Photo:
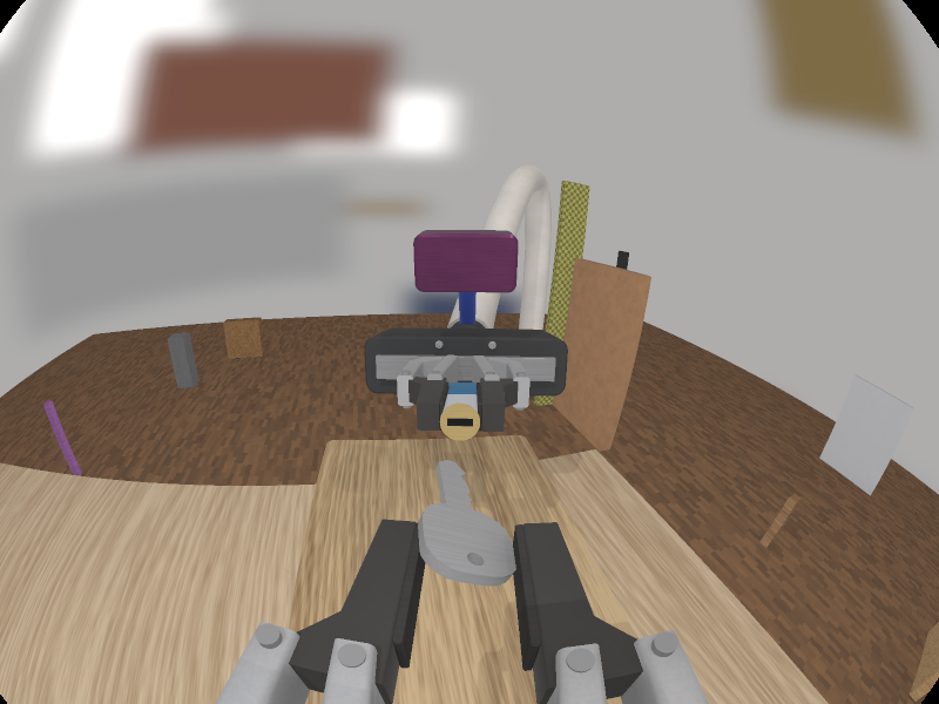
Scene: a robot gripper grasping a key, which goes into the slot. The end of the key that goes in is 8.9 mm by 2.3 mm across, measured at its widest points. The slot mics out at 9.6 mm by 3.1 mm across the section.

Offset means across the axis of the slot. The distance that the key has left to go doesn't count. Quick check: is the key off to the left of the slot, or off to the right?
It's off to the left.
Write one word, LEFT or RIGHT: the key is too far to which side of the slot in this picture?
LEFT
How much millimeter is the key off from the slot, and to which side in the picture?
2 mm to the left
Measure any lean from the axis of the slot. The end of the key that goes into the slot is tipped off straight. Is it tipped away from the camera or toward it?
toward
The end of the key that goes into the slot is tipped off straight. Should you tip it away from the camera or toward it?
away
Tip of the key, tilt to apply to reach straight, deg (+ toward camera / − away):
-3°
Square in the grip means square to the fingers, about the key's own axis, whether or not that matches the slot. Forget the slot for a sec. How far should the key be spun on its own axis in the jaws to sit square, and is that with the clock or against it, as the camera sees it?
24 degrees against the clock
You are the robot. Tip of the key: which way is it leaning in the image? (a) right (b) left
b
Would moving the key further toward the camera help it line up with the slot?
Yes
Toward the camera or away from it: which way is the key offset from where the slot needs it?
Away
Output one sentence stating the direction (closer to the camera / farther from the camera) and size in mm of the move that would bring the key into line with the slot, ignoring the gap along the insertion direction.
Move it 7 mm closer to the camera.
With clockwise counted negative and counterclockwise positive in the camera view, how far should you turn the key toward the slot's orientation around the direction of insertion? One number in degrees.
+23°
